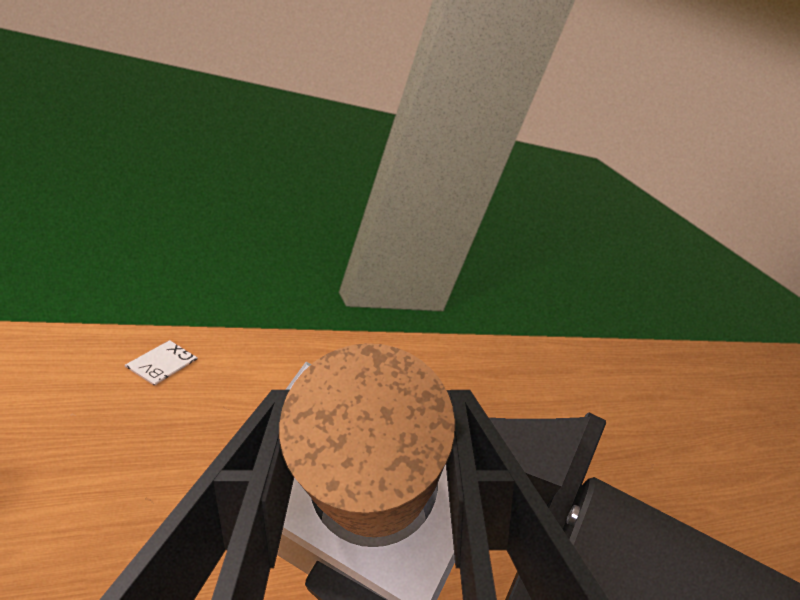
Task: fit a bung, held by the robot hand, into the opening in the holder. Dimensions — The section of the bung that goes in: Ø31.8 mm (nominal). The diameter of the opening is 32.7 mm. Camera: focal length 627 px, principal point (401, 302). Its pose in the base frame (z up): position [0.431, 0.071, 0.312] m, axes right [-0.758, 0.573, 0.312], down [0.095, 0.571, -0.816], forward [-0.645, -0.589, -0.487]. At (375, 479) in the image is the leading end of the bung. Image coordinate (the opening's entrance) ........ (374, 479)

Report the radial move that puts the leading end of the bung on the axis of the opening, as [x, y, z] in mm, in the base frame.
[0.1, -0.3, 0.0]
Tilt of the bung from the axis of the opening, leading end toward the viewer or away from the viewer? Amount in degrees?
away, 4 degrees
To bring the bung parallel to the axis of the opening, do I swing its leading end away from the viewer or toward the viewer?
toward
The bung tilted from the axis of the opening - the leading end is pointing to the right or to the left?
right
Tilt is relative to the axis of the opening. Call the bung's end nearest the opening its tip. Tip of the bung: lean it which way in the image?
Left
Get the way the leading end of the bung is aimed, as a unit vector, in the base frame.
[-0.51, -0.23, -0.83]
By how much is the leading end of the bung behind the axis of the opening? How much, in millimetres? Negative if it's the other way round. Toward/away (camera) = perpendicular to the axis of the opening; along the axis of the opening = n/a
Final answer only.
0
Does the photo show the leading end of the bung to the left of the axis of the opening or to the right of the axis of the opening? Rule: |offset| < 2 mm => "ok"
ok
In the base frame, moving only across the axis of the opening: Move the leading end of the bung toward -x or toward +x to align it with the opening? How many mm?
0 mm
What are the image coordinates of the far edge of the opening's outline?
(374, 419)
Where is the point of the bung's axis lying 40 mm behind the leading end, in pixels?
(367, 427)
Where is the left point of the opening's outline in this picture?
(309, 479)
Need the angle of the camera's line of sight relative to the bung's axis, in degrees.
14 degrees
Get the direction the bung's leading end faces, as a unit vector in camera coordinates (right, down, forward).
[0.00, 0.50, 0.87]
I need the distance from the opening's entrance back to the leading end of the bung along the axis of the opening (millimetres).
1 mm
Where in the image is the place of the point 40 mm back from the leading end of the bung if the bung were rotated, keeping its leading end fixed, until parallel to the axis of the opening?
(376, 415)
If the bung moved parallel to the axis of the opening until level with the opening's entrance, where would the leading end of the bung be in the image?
(375, 480)
